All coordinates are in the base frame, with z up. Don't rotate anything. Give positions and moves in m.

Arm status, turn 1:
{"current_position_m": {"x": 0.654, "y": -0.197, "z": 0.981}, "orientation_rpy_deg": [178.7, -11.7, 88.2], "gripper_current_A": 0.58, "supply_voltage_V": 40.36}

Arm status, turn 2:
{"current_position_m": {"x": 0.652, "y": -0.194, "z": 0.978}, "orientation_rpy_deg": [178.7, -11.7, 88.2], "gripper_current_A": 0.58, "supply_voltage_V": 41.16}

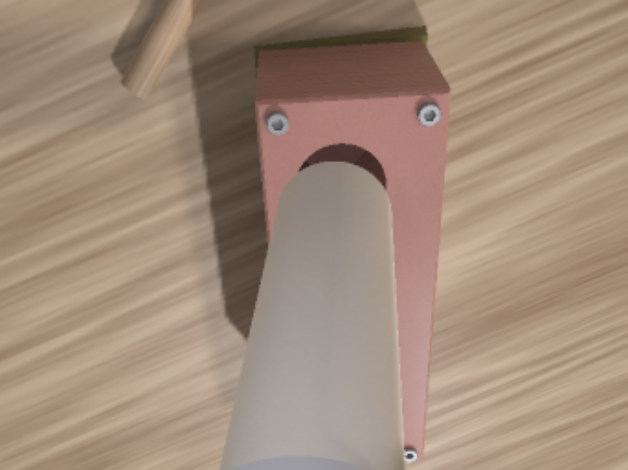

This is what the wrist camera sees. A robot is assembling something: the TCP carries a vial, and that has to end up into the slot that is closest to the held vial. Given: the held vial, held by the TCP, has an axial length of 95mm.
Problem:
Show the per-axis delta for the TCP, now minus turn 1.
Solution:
{"x": -0.002, "y": 0.003, "z": -0.003}
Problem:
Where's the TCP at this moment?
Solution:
{"x": 0.652, "y": -0.194, "z": 0.978}
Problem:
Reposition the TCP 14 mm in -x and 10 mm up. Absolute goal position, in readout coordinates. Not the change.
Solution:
{"x": 0.638, "y": -0.194, "z": 0.988}
